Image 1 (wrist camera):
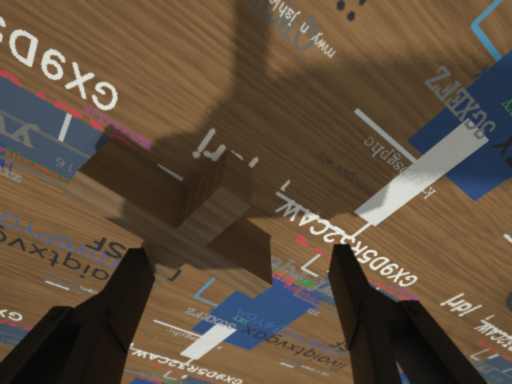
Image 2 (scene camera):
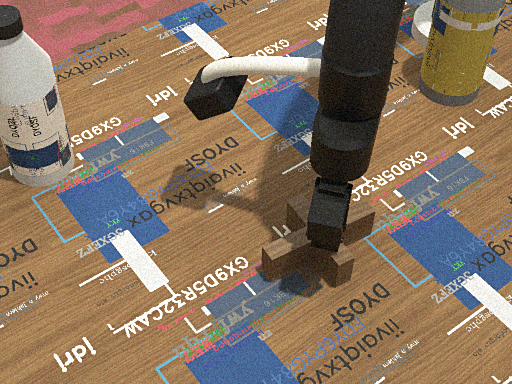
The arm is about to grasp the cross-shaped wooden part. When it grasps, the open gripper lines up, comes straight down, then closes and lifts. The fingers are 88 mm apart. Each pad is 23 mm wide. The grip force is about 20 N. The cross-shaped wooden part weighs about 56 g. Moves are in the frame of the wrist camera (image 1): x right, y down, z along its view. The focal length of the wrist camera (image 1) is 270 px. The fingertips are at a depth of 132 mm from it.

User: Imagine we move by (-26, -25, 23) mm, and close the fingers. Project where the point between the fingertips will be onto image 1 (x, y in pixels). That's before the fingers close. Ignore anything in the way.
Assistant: (197, 207)

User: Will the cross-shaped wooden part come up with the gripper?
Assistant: Yes
